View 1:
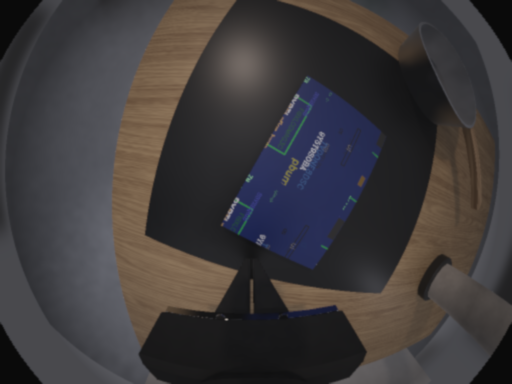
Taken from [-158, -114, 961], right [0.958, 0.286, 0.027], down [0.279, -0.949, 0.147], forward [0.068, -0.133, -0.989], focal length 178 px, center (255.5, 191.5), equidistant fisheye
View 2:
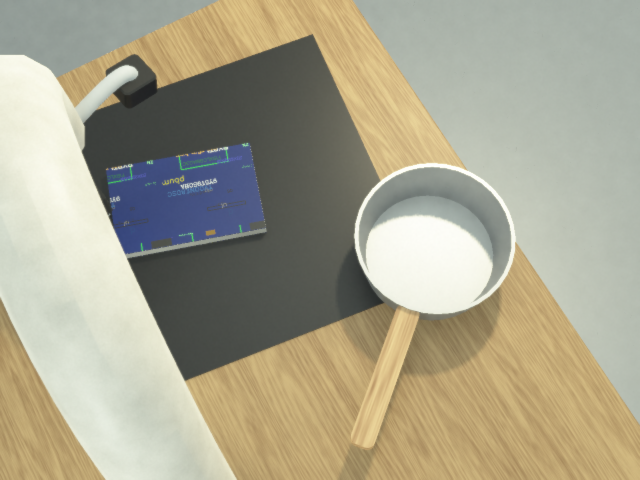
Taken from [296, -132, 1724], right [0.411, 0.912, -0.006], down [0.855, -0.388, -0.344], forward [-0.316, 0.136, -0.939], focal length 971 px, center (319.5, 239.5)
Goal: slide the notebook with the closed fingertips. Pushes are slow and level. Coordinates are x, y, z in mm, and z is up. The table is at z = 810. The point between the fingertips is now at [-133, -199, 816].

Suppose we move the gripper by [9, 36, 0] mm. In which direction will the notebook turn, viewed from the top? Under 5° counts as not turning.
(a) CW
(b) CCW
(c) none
c

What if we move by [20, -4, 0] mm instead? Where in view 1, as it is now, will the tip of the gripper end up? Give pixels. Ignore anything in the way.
[270, 271]
